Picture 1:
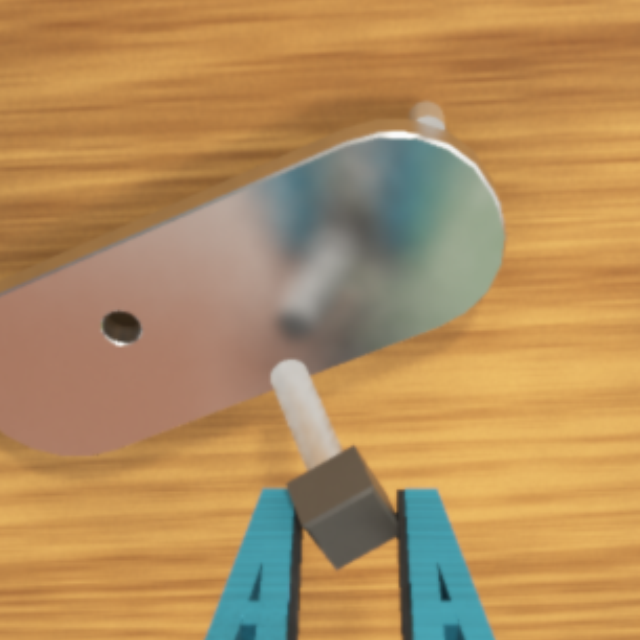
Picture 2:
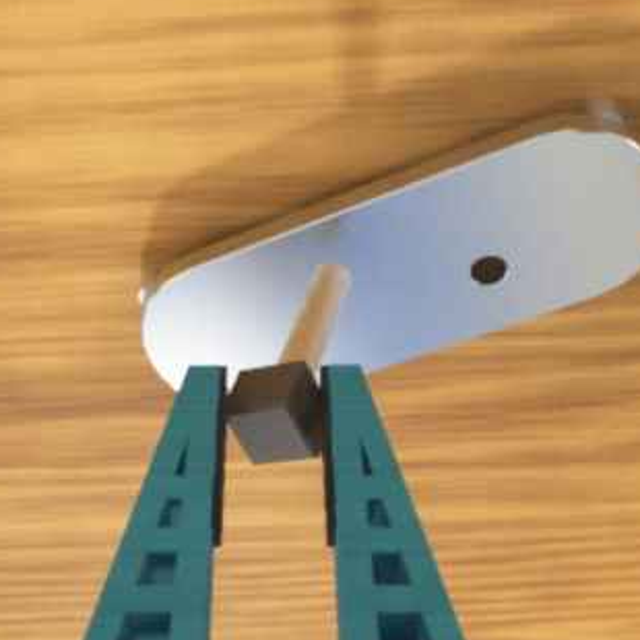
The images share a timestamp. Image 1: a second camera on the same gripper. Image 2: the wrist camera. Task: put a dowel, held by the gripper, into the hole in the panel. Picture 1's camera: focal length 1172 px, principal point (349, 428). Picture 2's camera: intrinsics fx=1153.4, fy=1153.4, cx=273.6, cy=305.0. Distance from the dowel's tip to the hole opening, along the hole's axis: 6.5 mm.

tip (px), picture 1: (288, 375)
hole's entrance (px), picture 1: (121, 328)
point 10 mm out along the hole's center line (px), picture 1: (110, 367)
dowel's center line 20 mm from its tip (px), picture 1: (324, 459)
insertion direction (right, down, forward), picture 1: [0.00, -0.64, 0.77]
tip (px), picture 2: (333, 276)
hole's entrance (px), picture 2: (489, 271)
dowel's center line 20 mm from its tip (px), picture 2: (298, 363)
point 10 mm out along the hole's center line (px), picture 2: (498, 311)
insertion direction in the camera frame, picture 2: [0.00, -0.64, 0.77]
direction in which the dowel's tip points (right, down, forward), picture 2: [0.28, -0.62, 0.73]
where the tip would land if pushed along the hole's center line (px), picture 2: (331, 251)
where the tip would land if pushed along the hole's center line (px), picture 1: (290, 349)
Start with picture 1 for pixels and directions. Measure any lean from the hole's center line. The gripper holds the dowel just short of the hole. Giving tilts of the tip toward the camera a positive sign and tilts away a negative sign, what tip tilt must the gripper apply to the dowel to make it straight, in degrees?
+4°
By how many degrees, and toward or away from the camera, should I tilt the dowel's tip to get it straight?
4 degrees, toward the camera.
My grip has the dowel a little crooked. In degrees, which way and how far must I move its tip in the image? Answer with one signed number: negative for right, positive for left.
-16°
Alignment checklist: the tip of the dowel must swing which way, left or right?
right
